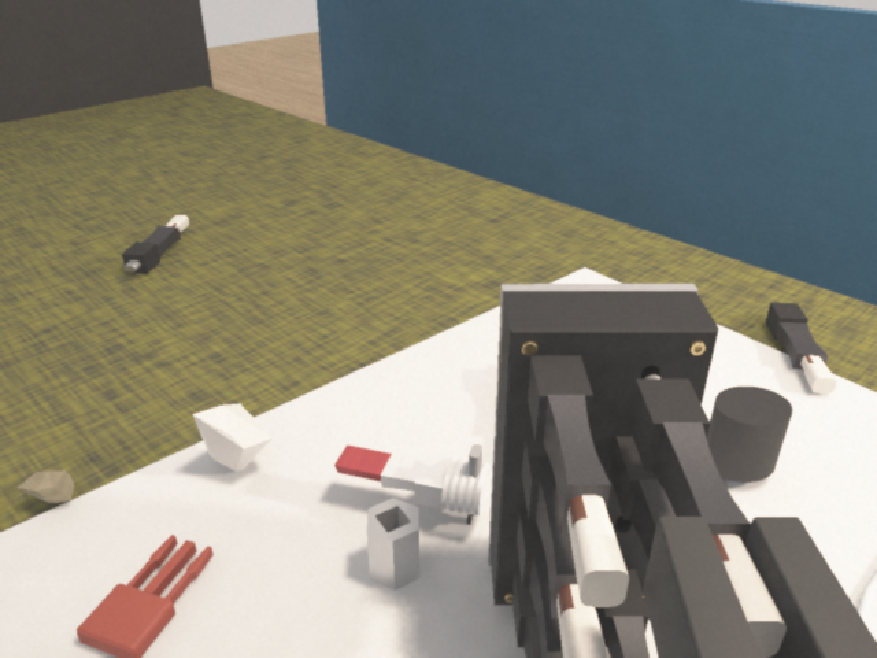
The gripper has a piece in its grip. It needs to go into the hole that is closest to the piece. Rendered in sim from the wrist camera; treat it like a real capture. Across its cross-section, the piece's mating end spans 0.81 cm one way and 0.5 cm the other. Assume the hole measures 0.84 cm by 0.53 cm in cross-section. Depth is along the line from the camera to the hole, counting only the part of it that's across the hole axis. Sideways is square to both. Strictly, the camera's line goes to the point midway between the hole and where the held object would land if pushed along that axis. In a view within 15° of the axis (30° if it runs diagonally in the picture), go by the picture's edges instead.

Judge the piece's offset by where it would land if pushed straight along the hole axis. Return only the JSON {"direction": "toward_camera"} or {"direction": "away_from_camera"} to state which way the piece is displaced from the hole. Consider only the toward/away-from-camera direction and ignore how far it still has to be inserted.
{"direction": "toward_camera"}

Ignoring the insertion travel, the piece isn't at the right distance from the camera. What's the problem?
It's too close to the camera.

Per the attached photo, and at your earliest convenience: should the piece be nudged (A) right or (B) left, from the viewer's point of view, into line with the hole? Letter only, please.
A

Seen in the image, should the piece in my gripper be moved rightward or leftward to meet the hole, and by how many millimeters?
Rightward, 0.6 mm

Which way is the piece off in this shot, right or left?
It's off to the left.
